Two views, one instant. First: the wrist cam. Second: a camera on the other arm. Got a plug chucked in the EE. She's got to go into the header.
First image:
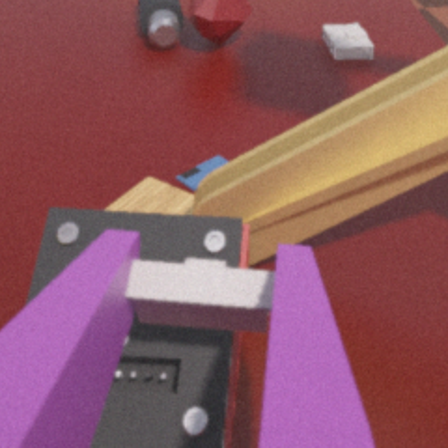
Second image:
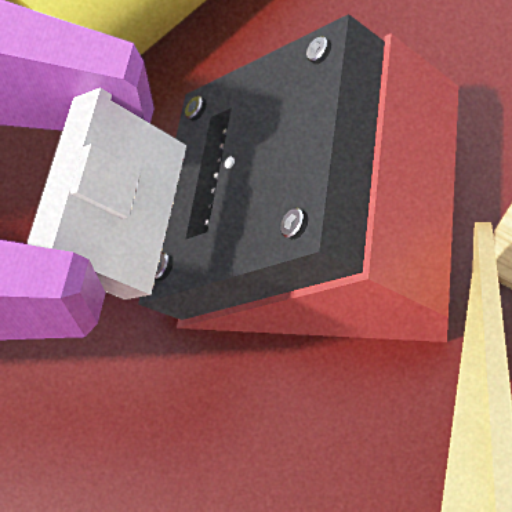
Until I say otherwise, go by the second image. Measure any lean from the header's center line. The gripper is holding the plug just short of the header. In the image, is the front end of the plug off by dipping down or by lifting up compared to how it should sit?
down
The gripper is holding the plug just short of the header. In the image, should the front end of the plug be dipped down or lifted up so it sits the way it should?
up
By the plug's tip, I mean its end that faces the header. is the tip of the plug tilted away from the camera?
yes
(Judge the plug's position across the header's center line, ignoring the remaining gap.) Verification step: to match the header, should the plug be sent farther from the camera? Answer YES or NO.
YES
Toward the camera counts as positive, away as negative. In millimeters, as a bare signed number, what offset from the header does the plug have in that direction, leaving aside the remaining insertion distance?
16
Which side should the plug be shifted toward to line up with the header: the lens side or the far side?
the far side
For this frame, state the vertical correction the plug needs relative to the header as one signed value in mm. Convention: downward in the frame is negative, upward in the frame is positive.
+10 mm
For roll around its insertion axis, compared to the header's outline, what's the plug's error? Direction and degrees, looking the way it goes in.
Clockwise 1.6°
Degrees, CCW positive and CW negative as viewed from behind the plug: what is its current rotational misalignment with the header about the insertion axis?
-1.6°
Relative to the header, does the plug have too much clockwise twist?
Yes.
